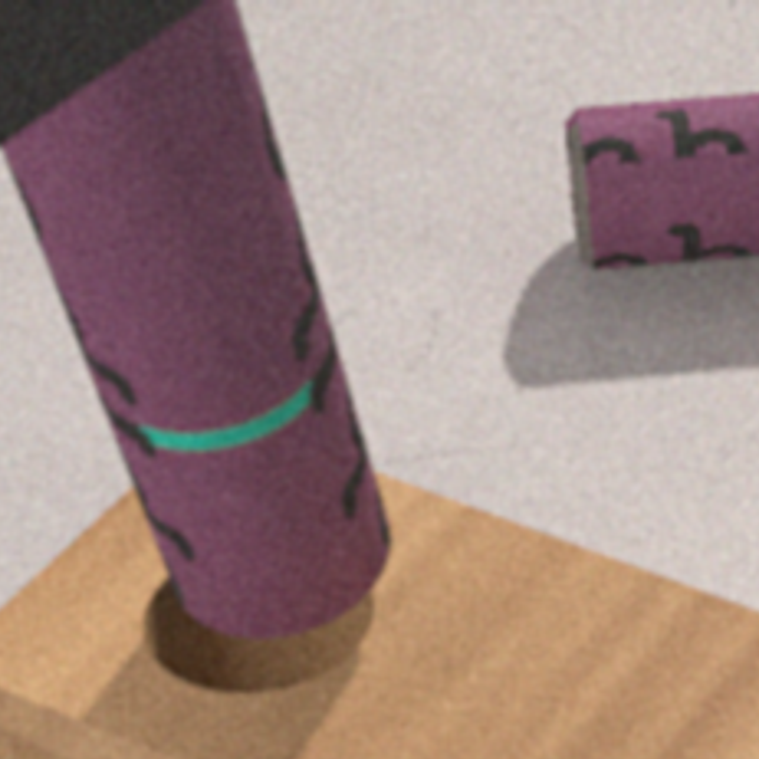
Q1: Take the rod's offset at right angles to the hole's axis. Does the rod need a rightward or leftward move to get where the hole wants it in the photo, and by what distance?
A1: Leftward, 2.3 mm

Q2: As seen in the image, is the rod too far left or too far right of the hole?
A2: Too far right

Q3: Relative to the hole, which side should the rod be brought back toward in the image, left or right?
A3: Left

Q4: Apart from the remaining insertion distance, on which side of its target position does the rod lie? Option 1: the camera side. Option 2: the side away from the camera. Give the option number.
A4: 2

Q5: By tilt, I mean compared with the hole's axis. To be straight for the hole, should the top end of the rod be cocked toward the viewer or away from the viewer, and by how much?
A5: Away from the viewer, 8°

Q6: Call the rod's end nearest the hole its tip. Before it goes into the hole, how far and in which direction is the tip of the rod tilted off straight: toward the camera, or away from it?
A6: 8° away from the camera

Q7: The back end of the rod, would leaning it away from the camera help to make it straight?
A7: Yes

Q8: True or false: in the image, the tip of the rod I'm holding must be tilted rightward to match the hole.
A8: False

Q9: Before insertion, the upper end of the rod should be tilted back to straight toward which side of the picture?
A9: Right
